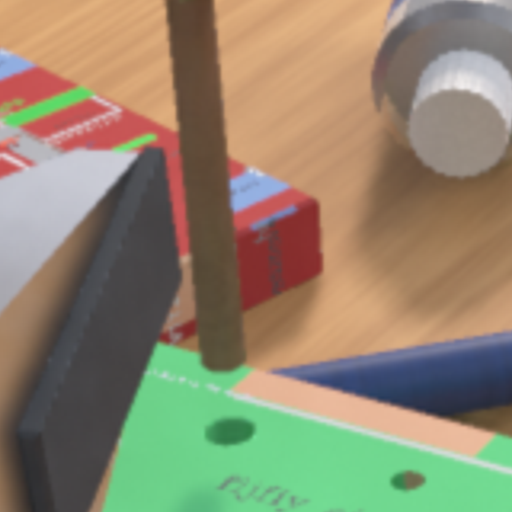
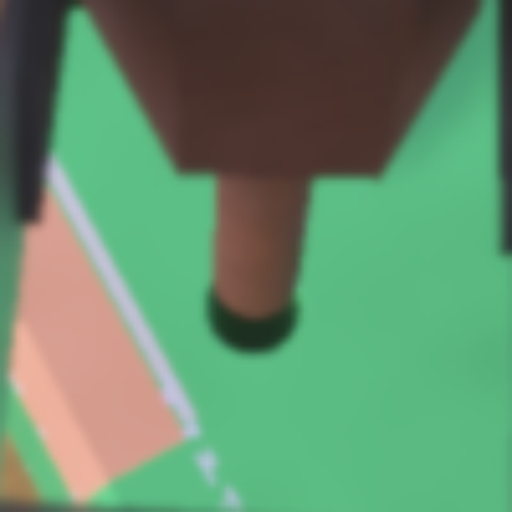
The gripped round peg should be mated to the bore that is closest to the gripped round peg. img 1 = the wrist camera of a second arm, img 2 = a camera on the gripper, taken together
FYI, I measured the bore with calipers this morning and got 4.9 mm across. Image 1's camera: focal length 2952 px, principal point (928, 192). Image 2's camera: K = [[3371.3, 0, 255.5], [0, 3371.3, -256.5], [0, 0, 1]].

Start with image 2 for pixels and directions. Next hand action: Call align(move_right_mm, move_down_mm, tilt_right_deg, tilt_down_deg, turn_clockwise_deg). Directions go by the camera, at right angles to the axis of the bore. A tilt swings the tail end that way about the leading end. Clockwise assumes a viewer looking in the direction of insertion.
align(0.0, -0.1, 0, 0, 0)
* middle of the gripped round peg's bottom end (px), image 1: (223, 363)
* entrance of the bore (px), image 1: (229, 431)
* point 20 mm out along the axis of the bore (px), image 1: (214, 256)
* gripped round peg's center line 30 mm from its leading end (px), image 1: (198, 91)
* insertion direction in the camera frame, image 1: [-0.04, 0.88, 0.47]
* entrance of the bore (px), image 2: (254, 307)
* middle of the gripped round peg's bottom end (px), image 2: (255, 274)
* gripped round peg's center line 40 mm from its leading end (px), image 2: (278, 33)
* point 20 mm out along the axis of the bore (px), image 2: (260, 210)
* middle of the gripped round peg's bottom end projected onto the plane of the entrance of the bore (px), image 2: (253, 309)
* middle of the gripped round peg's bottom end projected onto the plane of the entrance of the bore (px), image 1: (229, 430)
